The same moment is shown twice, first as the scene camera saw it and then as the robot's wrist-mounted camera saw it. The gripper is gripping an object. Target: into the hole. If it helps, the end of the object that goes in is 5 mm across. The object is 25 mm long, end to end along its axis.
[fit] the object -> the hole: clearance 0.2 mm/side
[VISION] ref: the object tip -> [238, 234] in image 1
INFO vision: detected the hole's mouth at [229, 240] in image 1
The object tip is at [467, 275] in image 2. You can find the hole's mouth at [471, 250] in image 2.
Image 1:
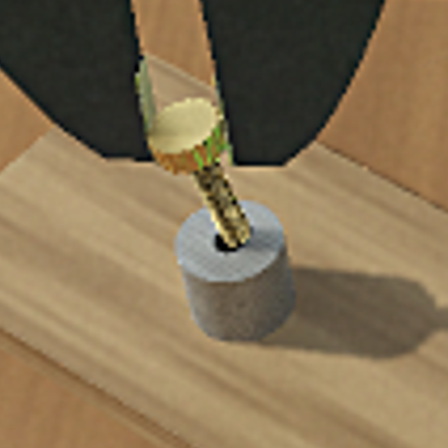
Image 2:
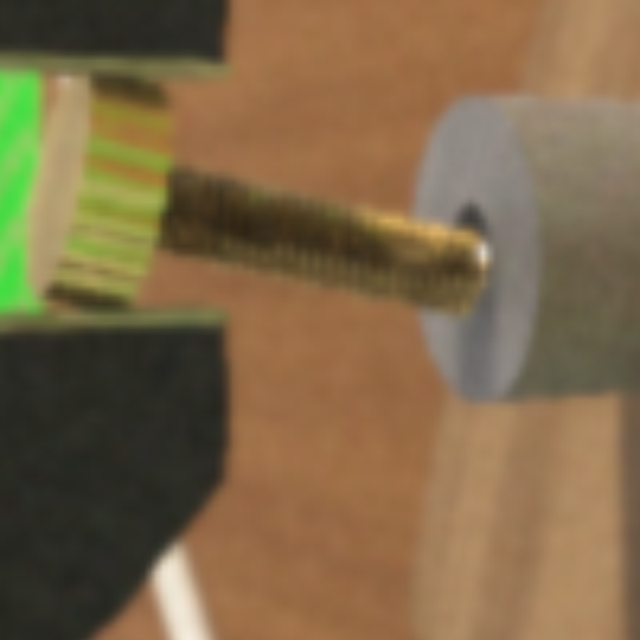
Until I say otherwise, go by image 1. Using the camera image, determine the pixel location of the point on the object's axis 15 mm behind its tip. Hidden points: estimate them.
[206, 171]
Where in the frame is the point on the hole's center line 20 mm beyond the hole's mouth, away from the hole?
[210, 156]
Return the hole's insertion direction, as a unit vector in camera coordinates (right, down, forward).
[0.02, 0.67, 0.74]
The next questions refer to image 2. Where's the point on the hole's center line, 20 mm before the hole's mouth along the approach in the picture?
[148, 256]
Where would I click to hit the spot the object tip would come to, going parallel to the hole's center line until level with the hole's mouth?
[477, 275]
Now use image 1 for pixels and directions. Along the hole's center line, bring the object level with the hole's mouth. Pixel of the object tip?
[238, 237]
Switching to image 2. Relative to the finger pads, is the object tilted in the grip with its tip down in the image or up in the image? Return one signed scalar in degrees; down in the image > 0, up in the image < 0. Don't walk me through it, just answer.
12
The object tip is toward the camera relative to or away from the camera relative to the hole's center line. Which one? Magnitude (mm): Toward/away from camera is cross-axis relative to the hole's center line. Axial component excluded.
0.7 mm toward
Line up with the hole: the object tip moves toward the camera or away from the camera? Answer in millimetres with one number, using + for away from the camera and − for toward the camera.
0.7
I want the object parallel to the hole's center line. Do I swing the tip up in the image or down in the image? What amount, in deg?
12 degrees up
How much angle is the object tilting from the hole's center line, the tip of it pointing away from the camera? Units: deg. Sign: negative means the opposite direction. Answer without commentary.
1
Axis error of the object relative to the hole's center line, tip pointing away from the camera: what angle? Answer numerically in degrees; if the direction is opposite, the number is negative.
1
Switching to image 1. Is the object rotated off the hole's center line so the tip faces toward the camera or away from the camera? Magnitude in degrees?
5 degrees toward
